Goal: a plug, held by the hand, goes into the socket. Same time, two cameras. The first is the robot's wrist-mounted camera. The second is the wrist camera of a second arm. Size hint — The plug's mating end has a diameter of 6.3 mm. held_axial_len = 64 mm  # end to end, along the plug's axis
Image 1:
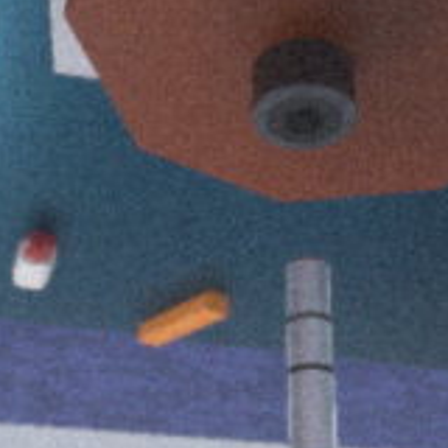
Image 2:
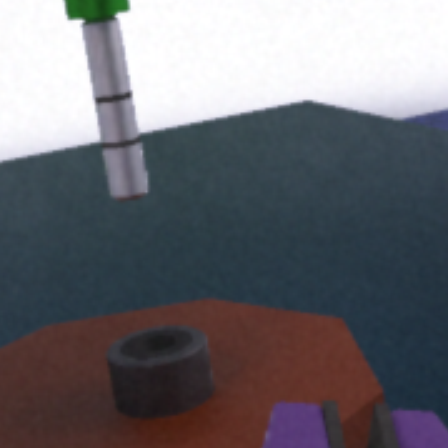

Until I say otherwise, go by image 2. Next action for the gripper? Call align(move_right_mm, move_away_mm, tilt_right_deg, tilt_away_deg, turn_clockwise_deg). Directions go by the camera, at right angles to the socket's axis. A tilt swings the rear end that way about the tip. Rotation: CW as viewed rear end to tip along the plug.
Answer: align(0.2, 0.1, 0, 0, 0)
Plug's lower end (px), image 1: [307, 263]
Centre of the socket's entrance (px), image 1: [304, 121]
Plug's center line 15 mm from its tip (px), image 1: [310, 359]
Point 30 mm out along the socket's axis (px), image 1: [307, 287]
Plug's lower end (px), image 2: [130, 197]
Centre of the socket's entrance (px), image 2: [156, 343]
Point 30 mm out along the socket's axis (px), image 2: [127, 174]
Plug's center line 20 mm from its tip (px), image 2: [109, 77]
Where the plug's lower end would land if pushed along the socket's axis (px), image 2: [155, 344]
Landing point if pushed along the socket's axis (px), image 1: [304, 120]
